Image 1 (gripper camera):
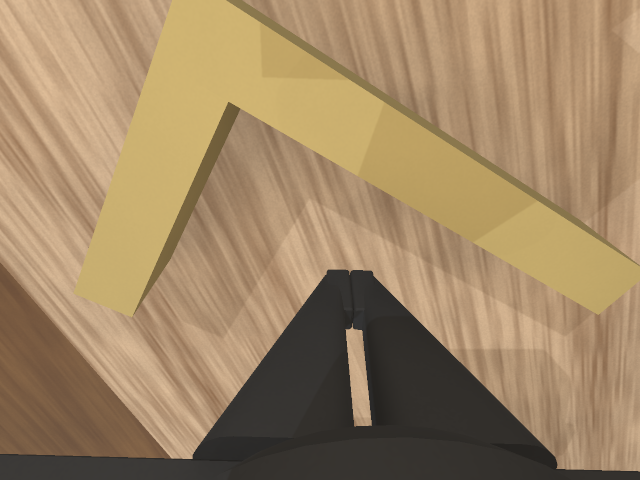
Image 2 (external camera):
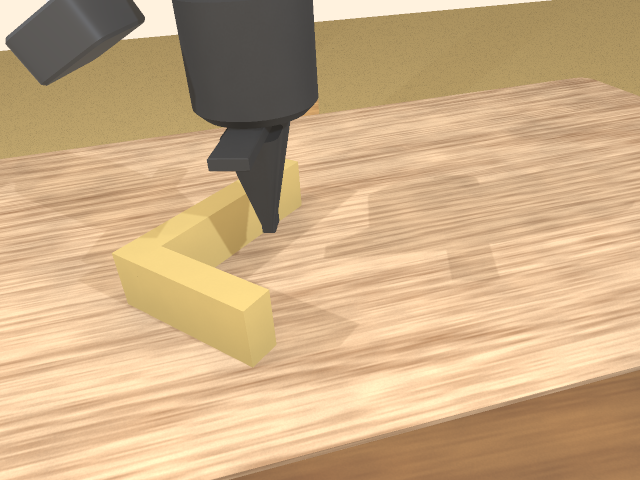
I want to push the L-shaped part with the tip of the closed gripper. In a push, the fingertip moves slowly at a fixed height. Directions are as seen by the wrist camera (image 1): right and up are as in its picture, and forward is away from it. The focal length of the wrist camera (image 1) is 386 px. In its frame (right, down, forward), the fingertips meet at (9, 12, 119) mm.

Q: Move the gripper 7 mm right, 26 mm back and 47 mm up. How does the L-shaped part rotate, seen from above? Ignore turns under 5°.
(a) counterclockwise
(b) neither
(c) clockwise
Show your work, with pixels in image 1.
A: The push goes from (349, 279) to (384, 95).
In image 1, it goes mostly up.
The center of mass is at (328, 168). Projected to the push's height, it's at (328, 181).
The push's line passes right of the center of mass.
Pushing up, right of the center of mass, turns it counterclockwise.
Answer: a
